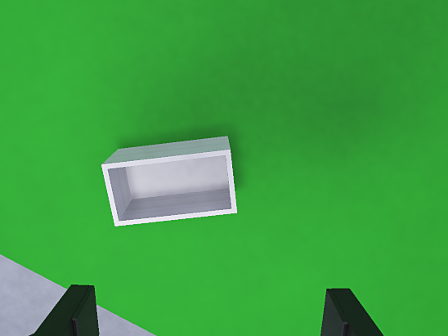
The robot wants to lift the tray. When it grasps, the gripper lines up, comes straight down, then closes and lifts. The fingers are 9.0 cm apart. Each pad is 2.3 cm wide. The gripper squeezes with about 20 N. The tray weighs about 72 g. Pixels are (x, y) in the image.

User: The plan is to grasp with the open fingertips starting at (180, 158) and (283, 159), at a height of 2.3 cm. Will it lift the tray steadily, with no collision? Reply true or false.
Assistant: false
